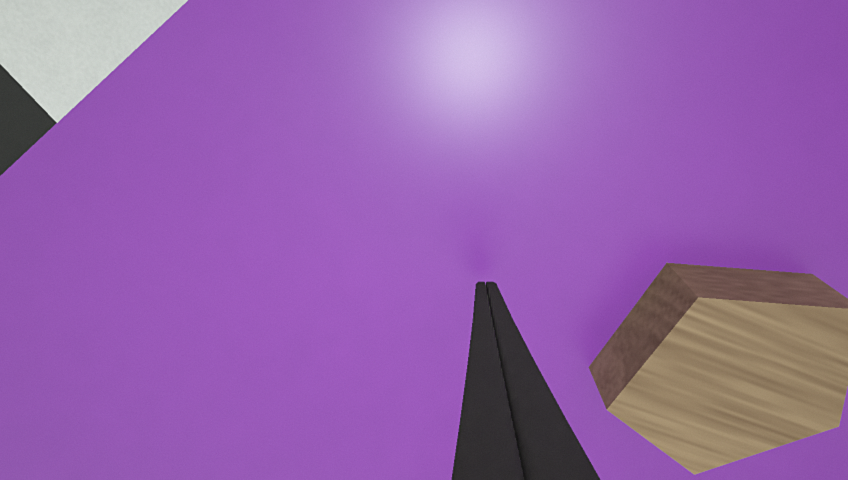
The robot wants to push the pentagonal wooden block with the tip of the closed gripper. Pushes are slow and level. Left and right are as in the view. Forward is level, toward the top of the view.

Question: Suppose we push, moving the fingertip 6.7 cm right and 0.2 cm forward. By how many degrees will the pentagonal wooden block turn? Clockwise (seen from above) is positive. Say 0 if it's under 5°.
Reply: 42

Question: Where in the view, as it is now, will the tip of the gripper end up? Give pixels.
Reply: [790, 284]

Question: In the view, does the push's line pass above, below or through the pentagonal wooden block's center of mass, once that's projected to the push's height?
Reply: Above it

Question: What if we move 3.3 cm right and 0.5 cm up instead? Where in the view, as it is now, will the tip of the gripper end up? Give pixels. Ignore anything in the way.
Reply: [642, 303]

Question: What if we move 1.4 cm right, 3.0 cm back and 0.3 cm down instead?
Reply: [530, 379]

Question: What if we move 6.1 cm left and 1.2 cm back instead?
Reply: [226, 326]

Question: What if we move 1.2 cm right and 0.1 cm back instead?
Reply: [537, 292]
